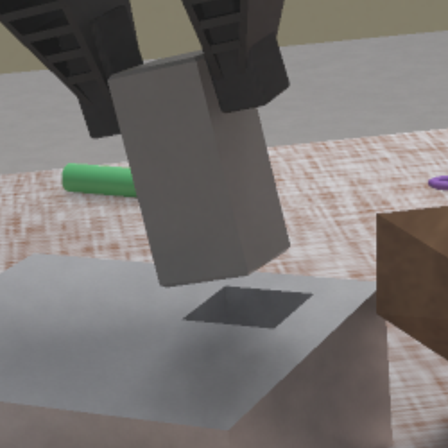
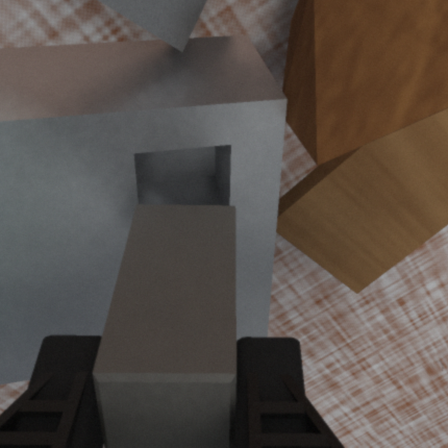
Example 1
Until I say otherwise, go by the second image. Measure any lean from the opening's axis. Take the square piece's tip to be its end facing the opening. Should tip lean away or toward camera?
toward
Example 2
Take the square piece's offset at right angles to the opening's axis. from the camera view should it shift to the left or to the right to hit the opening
to the right
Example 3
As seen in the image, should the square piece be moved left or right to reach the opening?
Right
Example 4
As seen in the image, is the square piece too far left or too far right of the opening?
Too far left
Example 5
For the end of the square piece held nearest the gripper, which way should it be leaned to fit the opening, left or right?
right
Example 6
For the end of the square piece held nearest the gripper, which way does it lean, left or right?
left
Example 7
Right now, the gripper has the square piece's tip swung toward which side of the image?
Right
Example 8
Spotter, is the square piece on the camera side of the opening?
No
